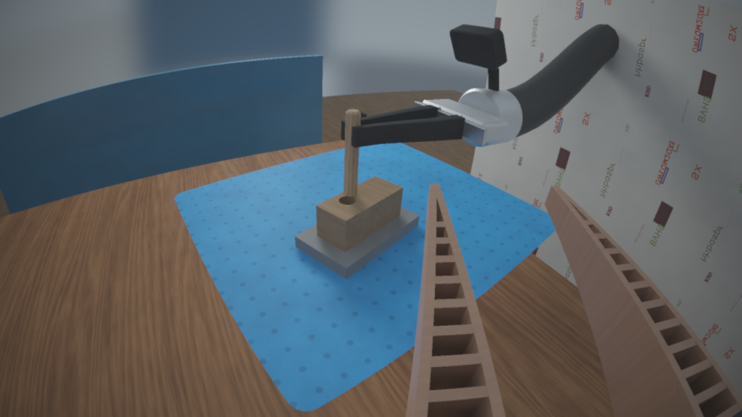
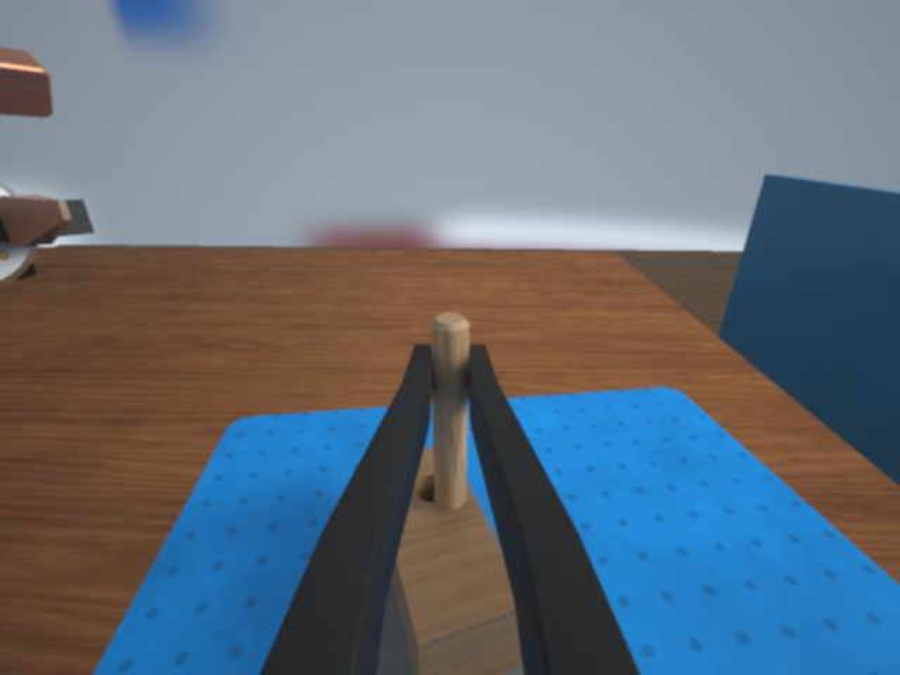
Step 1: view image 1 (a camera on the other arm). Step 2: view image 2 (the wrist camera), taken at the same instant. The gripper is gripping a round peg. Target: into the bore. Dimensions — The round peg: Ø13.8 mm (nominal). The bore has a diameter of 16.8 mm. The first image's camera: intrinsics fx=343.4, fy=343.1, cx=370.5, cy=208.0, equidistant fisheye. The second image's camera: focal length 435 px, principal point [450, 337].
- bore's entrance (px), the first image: [347, 200]
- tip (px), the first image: [350, 195]
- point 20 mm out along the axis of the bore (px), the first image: [347, 182]
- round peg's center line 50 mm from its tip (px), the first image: [351, 148]
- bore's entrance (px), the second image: [432, 488]
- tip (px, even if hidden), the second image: [450, 501]
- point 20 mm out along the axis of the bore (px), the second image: [431, 453]
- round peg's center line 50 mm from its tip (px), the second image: [450, 405]
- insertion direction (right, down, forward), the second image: [0.00, 0.90, 0.43]
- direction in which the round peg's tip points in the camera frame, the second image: [0.00, 0.90, 0.43]
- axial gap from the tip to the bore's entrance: 0.2 mm
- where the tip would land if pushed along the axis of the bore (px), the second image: [450, 501]
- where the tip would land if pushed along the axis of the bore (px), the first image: [350, 195]
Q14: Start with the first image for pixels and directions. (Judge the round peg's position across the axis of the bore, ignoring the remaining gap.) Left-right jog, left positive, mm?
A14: 2.9 mm
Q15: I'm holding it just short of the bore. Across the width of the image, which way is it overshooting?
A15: To the right.
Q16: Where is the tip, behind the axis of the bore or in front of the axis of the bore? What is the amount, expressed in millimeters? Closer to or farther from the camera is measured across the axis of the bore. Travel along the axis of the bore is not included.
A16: behind, 10.9 mm
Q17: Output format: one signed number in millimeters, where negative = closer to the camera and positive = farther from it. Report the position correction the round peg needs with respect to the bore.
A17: -10.9
